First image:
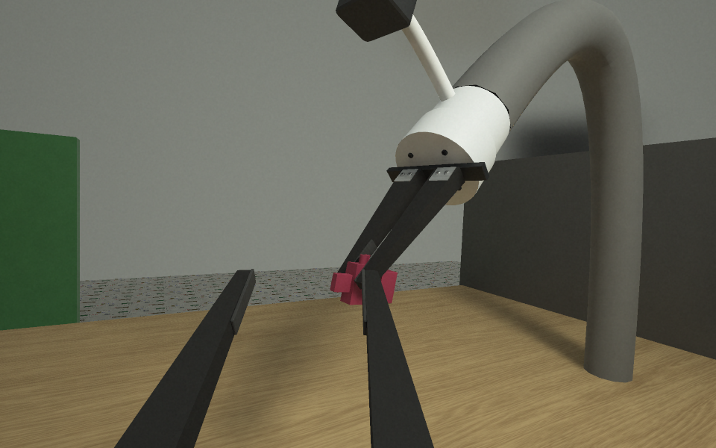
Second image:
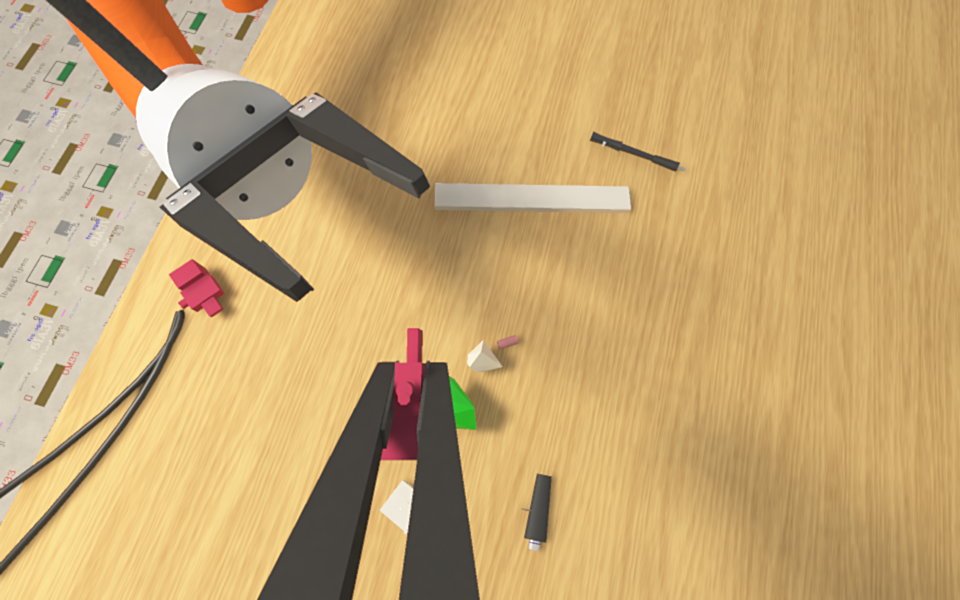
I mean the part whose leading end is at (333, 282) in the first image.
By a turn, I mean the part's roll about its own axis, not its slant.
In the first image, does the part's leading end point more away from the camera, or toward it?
Toward
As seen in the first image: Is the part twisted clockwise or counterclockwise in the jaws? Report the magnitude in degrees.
Clockwise, 3°
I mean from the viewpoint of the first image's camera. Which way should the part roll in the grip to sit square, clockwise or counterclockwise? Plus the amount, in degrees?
Counterclockwise, 3°
